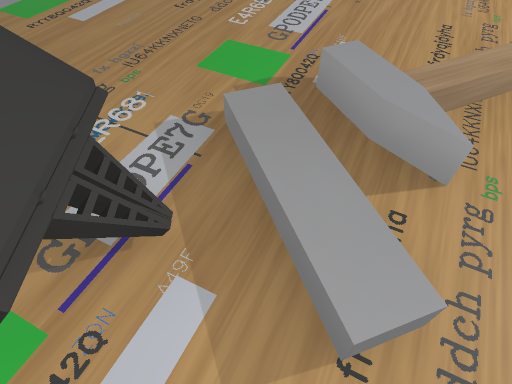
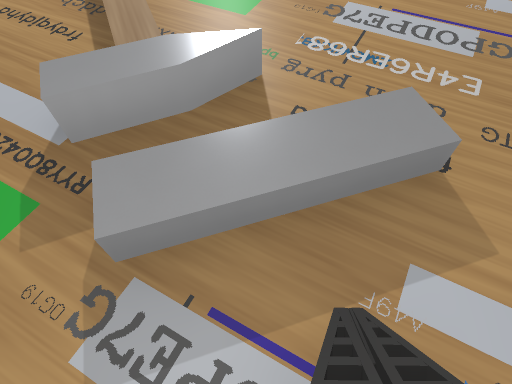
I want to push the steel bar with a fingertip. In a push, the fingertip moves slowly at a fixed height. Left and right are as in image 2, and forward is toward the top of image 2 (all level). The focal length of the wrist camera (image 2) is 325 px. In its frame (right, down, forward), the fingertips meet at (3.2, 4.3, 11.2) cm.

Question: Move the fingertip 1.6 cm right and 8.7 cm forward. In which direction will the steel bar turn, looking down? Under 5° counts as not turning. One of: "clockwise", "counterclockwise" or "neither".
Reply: counterclockwise

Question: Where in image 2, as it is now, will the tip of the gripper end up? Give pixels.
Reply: (351, 134)

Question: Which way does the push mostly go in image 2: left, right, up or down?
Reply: up

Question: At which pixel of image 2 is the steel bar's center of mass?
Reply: (278, 165)

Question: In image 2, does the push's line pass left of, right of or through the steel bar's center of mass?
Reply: Right of it

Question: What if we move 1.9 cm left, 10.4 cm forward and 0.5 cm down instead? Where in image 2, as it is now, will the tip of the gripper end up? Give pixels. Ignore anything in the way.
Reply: (279, 119)
